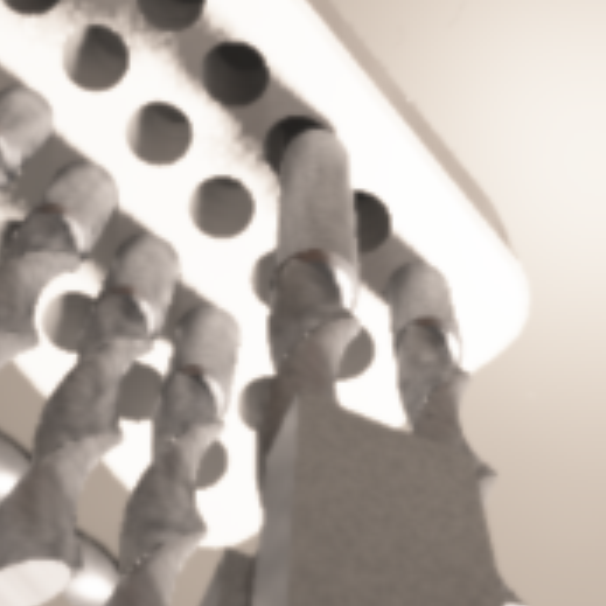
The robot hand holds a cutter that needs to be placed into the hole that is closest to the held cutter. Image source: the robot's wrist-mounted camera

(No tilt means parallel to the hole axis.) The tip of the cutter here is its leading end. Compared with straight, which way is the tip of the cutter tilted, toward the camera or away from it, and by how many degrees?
Toward the camera, 2°
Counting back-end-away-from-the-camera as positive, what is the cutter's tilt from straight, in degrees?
2 degrees
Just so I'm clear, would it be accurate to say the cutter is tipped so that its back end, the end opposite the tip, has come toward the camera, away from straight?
No
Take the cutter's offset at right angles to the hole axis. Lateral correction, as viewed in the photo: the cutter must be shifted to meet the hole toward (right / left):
Left
